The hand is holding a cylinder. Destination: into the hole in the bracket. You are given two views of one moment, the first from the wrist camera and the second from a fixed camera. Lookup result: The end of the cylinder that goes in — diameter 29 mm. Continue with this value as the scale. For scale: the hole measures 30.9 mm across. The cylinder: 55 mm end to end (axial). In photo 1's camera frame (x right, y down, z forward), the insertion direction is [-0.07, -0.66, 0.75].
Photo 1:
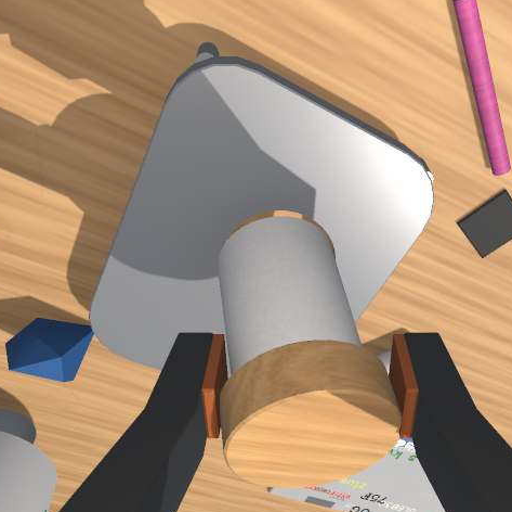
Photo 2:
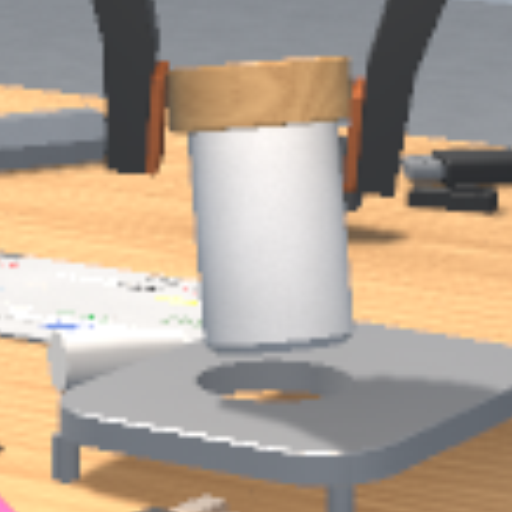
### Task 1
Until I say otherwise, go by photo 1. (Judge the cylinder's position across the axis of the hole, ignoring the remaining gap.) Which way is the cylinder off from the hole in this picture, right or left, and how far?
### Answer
Left, 1.1 mm
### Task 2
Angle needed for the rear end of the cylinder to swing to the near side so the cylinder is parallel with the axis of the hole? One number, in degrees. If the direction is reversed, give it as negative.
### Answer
10
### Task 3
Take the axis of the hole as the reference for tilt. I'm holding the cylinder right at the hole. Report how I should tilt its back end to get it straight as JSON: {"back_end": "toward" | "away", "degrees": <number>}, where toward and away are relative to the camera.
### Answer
{"back_end": "toward", "degrees": 10}
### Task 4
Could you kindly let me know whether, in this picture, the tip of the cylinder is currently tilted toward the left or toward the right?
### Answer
The tip is tilted toward the left.
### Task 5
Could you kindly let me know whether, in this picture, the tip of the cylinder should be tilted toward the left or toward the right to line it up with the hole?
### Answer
The tip should be tilted toward the right.
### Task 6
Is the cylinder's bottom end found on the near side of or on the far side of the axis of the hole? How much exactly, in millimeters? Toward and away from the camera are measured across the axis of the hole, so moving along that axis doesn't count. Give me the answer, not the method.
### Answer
Near side, 6.6 mm
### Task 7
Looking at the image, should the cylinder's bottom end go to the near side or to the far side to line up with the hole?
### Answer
Far side
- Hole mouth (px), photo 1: (278,262)
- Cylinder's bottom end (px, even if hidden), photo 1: (274,258)
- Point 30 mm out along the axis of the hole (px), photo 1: (284,332)
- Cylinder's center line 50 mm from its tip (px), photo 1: (310,424)
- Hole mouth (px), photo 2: (274,380)
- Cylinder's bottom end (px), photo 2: (280,347)
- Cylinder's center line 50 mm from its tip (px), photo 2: (259,88)
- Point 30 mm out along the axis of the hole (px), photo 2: (277,230)
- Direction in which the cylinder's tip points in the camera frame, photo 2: [0.08, 1.00, 0.01]
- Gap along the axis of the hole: 8.3 mm
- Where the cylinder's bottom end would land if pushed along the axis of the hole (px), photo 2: (279,389)
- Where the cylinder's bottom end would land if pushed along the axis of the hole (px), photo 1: (273,241)
